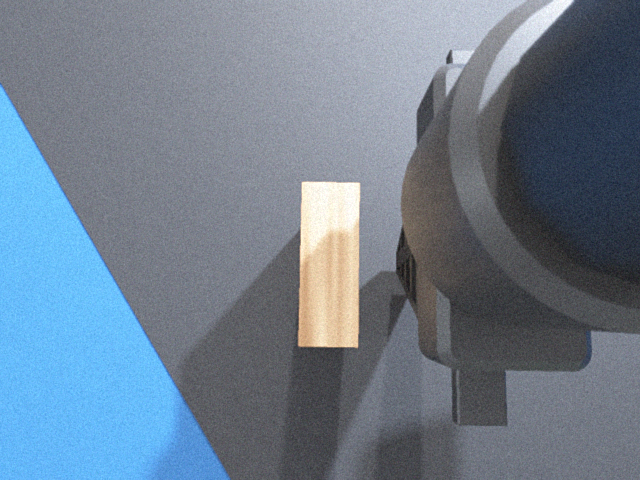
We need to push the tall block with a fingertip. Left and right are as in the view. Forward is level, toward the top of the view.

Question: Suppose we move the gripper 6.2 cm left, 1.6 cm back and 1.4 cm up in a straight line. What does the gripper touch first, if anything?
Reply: The tall block
